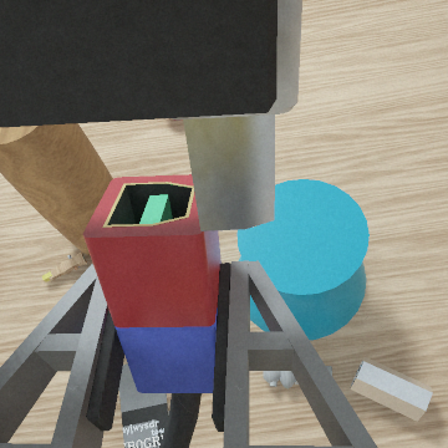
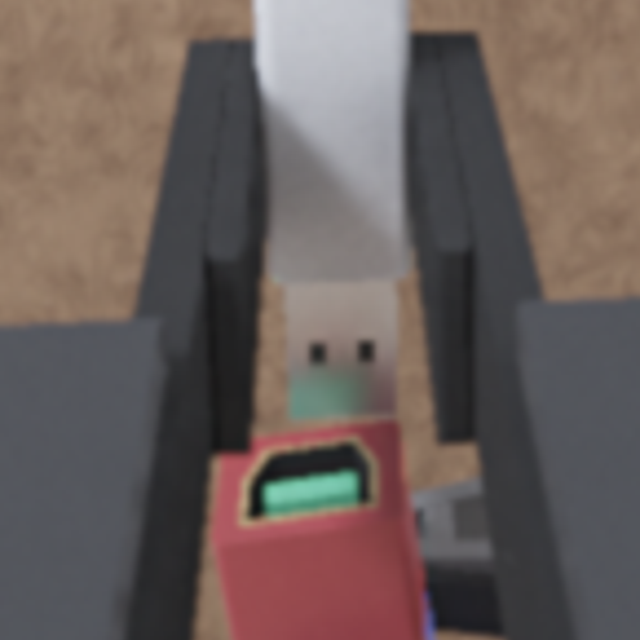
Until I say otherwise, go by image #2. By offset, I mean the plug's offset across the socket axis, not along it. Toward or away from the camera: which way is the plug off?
Away from the camera
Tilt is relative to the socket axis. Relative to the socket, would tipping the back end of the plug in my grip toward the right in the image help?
No
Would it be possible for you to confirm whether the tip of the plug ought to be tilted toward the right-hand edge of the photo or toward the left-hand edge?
It ought to be tilted toward the right-hand edge.
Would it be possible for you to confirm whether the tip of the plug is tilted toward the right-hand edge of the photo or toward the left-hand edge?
It is tilted toward the left-hand edge.
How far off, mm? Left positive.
-3 mm
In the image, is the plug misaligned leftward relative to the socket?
No
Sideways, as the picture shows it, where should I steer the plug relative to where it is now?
Further left
